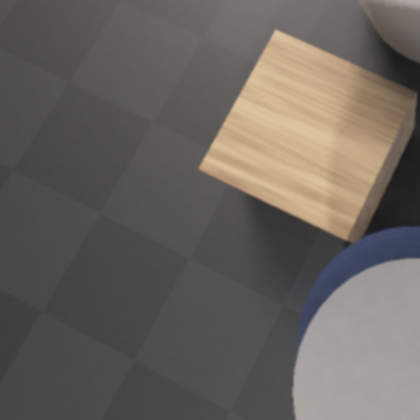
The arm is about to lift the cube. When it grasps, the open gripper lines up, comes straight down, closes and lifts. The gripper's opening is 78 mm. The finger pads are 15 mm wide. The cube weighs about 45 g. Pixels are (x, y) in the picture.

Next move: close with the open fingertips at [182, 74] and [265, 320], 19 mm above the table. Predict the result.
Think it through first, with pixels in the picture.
Way in: clear.
The fingers overlap it by 24 mm from their tips.
They meet a corner or a slope.
That's too steep for friction to hold.
Answer: It slips out as the fingers close.
